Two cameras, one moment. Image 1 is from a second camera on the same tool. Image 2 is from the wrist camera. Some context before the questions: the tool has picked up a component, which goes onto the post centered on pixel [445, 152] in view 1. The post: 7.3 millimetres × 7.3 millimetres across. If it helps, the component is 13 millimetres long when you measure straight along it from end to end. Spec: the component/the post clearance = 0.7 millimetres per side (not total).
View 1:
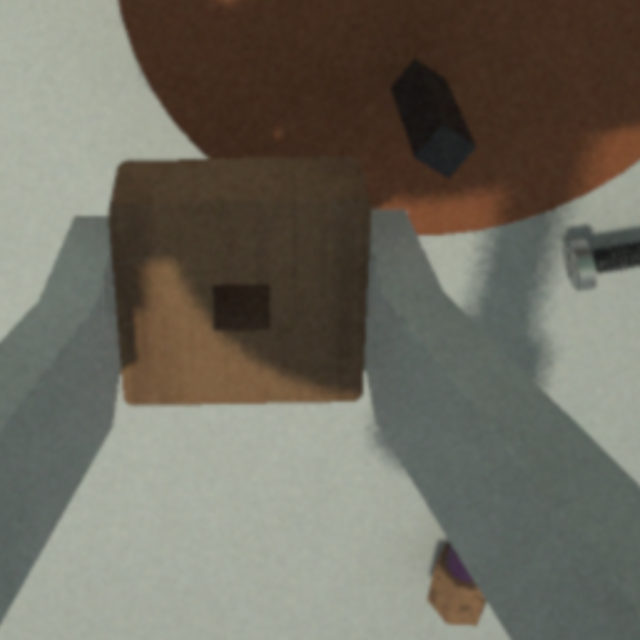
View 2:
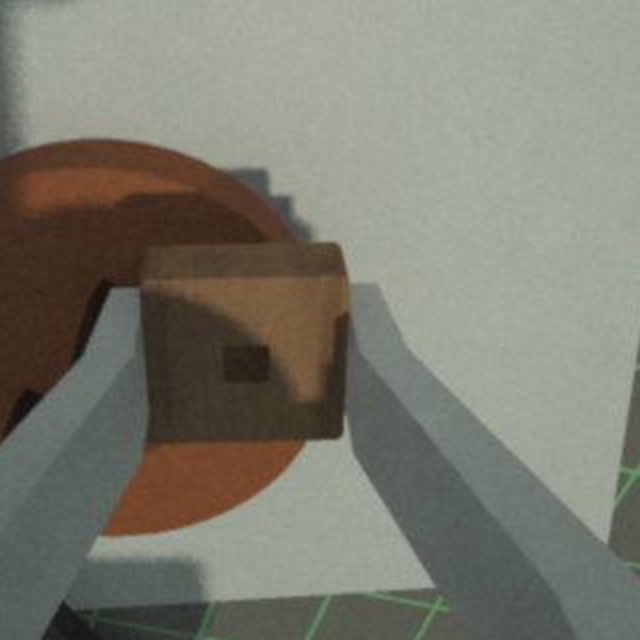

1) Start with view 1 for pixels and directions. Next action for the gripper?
Turn the component 35° clockwise, as seen from its tail end. Shift the component 0.0360 m right and 0.0082 m to the near side. Then guide it straight on.
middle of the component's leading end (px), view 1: (240, 258)
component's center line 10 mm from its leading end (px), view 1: (241, 296)
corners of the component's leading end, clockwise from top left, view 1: (115, 159), (361, 154), (354, 348), (131, 353)
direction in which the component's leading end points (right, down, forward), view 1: [-0.01, -0.42, 0.91]
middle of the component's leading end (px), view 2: (245, 325)
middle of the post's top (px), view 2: (91, 363)
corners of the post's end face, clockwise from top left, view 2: (85, 344), (114, 359), (97, 381), (68, 367)
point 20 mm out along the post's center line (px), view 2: (75, 427)
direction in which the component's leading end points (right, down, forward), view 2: [-0.01, -0.42, 0.91]
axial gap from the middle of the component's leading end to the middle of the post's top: 0.0078 m
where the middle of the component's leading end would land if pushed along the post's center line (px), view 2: (244, 303)
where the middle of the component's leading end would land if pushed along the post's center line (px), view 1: (240, 232)
